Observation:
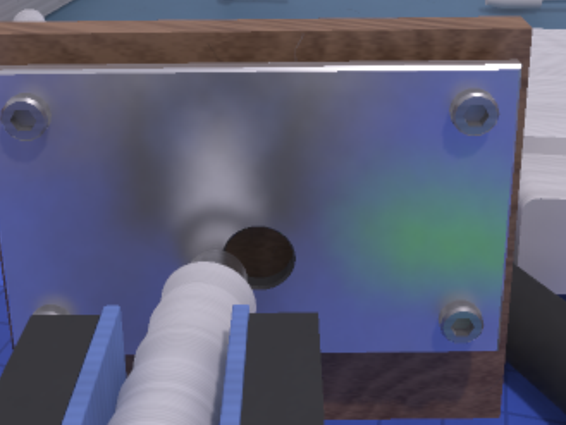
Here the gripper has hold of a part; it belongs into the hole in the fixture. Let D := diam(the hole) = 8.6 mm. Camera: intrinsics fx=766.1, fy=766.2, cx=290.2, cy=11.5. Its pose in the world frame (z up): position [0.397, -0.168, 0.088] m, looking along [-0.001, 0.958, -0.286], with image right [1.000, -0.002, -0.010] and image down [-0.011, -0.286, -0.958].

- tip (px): x=217, y=274
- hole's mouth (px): x=258, y=258
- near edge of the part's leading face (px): x=220, y=248
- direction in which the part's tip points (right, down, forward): [0.10, -0.27, 0.96]
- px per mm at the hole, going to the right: 7.9
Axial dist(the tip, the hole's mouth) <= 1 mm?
yes
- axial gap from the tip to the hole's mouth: 0.5 mm
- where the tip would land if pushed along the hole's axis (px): x=218, y=272
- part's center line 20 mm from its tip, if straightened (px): x=200, y=396
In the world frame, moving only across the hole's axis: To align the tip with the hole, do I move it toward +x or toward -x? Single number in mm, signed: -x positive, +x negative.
-5.2
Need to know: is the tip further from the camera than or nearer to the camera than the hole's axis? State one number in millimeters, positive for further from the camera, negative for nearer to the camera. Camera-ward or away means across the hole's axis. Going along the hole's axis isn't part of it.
2.6
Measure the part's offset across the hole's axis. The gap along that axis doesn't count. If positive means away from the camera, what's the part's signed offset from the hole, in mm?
+2.6 mm
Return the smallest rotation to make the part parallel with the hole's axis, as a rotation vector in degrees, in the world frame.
[1, 0, 6]
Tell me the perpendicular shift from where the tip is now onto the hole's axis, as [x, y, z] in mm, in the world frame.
[5.2, 0.0, 2.0]
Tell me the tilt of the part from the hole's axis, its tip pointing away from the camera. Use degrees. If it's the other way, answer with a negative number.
0
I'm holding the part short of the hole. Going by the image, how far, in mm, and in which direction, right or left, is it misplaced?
4.9 mm, left
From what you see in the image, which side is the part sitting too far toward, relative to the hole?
The left
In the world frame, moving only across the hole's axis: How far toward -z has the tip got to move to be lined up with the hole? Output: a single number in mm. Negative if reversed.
-2.0
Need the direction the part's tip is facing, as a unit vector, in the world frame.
[0.10, 0.99, -0.02]
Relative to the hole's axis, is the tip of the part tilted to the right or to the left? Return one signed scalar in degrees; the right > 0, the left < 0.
6
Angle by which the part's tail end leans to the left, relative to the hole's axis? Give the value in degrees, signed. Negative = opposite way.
6
